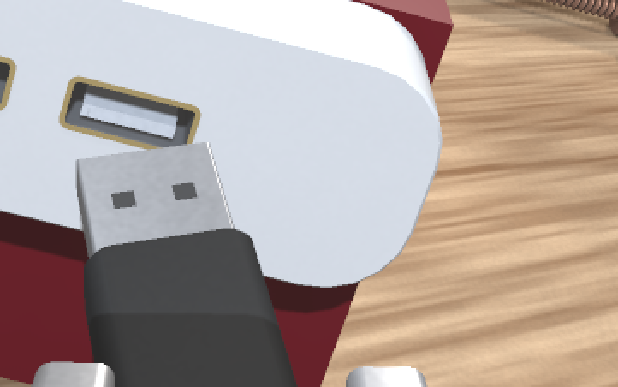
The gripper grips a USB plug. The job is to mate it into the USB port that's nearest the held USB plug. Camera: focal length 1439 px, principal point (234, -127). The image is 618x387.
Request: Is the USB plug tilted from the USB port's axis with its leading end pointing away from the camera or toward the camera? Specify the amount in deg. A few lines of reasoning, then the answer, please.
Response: Leading end at (142, 166)
20 mm back along its center line: (186, 349)
If it were straight, that would be at (125, 302)
The difference has a component of 49.6 px away from the camera
At about 10.9 px/mm, that's 49.6 / 10.9 = 4.6 mm
Its tail end leans asin(4.6 / 20) = 13° that way, so its leading end points toward the camera
Answer: toward, 13 degrees
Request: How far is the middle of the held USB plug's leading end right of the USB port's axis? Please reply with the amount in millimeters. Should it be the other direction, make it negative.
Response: 1.9
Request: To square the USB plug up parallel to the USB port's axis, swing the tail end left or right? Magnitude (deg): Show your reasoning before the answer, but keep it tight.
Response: Leading end at (142, 166)
20 mm back along its center line: (186, 349)
If it were straight, that would be at (125, 302)
The difference has a component of 68.5 px right
At about 12.92 px/mm, that's 68.5 / 12.92 = 5.3 mm
Its tail end leans asin(5.3 / 20) = 15° that way, so its leading end points left
Answer: left, 15 degrees
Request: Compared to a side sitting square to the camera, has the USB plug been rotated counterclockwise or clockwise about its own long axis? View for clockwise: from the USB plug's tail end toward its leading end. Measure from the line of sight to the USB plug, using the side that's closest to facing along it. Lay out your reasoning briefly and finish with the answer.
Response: Across its leading end, its midline runs from (75, 175) to (208, 157)
Square to the camera, that would run from (77, 183) to (207, 149)
So it's rolled about 10° clockwise
Answer: clockwise
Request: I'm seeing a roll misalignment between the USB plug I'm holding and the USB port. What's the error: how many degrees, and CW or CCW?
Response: 15° CCW
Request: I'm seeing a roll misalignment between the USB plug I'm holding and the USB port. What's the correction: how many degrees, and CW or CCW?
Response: 15° CW
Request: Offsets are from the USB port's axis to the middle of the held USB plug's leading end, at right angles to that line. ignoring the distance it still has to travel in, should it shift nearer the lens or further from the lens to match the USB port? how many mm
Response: further from the lens, 3.1 mm
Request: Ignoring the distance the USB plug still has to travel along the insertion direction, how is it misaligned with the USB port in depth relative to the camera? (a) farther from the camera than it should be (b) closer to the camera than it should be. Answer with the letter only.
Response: b
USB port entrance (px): (129, 117)
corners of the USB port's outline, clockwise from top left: (75, 80), (196, 111), (183, 153), (63, 122)
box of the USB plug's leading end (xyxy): [75, 139, 209, 193]
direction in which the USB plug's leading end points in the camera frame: [-0.22, -0.55, 0.80]
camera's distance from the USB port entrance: 14.6 cm
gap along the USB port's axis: 14.2 mm
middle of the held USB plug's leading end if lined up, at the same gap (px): (118, 193)
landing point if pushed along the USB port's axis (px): (152, 91)
